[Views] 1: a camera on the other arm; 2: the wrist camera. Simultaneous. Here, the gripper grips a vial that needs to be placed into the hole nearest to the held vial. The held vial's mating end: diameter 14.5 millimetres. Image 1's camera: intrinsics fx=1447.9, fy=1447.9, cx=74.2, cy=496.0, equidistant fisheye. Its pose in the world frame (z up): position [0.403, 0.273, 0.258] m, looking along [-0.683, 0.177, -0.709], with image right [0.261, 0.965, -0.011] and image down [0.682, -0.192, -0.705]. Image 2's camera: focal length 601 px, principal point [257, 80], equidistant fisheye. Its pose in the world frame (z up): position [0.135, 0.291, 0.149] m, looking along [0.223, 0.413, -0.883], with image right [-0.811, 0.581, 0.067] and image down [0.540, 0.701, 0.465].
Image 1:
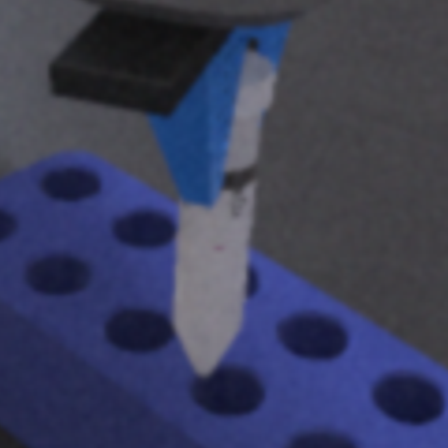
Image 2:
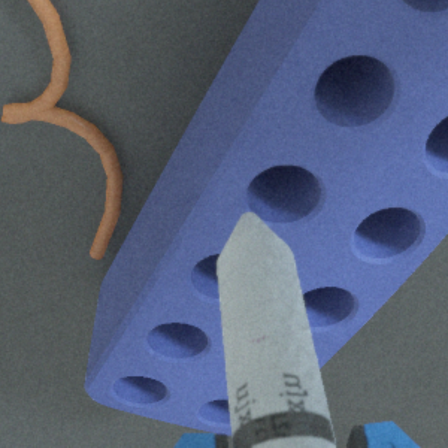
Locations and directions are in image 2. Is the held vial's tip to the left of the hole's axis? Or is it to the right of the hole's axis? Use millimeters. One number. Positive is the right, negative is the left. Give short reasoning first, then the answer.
Tip at [248, 218], hole at [284, 198]
Gap along the axis ≈ 11.0 mm
Pushed straight in, it lands at [246, 186]
Its miss has a component of 36.3 px to the left
Scale that way ≈ 4.55 px/mm
Offset = 36.3 / 4.55 = 8.0 mm
So: -8.0

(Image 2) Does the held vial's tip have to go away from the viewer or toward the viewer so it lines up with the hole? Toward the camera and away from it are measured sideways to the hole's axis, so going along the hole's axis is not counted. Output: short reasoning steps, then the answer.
Image 2: tip at [248, 218], hole at [284, 198]
Image 1: tip at [203, 369], hole at [228, 388]
Let g be the gap along the axis, d the offset away from image 2's camera, and s the offset to the right in image 2
s ≈ -8.0 mm
In image 2 it looks 3.0 mm out along the axis: 0.64 g + 0.77 d + 0.04 s = 3.0
In image 1 it looks 3.6 mm out along the axis: 0.76 g - 0.08 d + 0.65 s = 3.6
Solving: g = 11.1 mm, d = -4.9 mm
So: away

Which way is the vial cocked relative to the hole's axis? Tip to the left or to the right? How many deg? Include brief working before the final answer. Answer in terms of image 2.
Tip at [248, 218]
50 mm back along its center line: [283, 438]
If it were straight, that would be at [268, 438]
The difference has a component of 14.5 px to the right
At about 6.96 px/mm, that's 14.5 / 6.96 = 2.1 mm
Its rear end leans asin(2.1 / 50) = 2° that way, so its tip points to the left
So: 2 degrees left

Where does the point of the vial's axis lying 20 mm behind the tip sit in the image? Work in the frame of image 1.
[209, 294]

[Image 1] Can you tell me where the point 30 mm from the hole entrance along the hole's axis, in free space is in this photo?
[236, 281]

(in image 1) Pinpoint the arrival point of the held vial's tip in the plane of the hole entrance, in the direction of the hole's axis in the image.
[200, 407]

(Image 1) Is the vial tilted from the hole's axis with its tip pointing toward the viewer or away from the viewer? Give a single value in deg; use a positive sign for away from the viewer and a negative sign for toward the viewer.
-2

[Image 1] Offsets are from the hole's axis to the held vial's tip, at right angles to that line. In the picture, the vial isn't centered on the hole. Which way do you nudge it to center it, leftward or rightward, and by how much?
Rightward, 5.8 mm

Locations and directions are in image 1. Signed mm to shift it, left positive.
-5.8 mm
